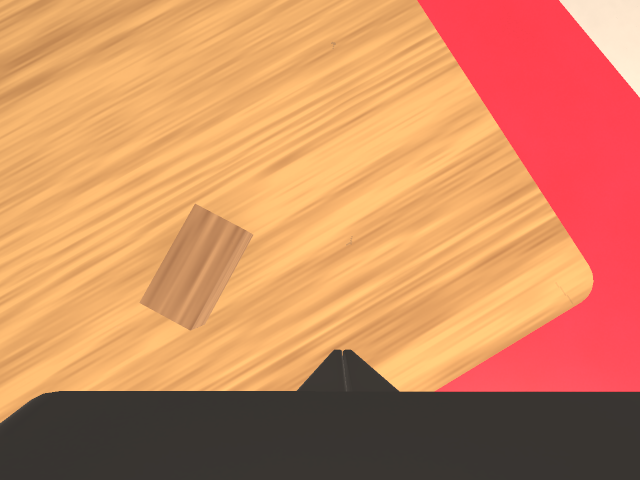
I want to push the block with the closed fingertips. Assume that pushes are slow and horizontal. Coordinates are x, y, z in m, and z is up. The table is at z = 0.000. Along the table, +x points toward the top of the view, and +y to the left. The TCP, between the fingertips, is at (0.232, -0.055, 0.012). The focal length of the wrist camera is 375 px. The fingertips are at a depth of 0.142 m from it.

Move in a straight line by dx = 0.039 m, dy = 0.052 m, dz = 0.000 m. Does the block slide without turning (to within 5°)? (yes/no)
no

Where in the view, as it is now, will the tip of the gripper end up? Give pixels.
(207, 254)

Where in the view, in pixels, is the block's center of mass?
(200, 266)
